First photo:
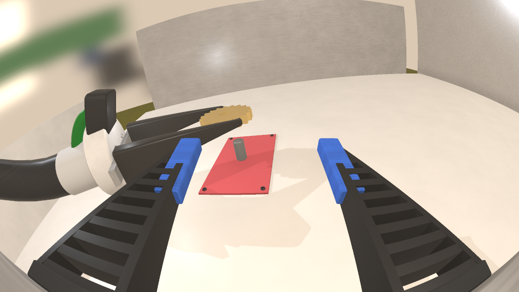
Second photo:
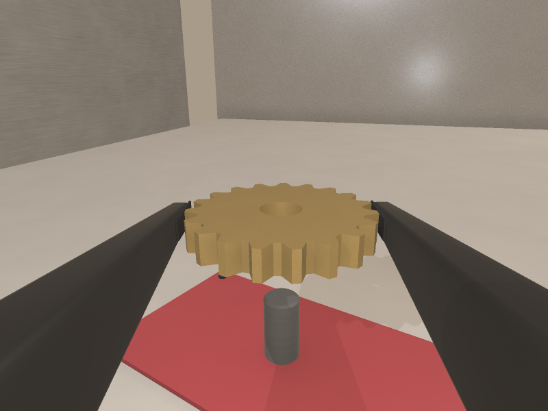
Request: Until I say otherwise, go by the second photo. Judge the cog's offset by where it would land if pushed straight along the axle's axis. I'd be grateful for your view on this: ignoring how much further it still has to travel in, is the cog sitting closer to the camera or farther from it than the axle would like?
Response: closer
